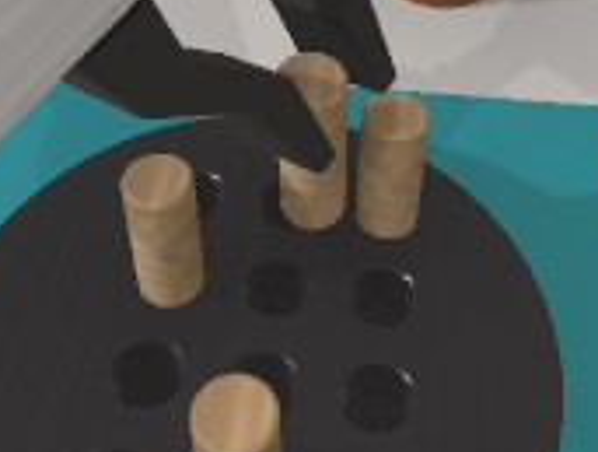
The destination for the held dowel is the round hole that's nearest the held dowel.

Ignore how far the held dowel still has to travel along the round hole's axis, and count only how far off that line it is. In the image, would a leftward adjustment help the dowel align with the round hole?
Yes
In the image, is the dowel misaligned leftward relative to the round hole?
No
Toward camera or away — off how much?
4 mm toward the camera.
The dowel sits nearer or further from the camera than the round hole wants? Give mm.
Nearer, 4 mm.
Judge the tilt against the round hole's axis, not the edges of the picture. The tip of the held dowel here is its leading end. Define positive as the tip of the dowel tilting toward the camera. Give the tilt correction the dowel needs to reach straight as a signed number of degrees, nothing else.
8
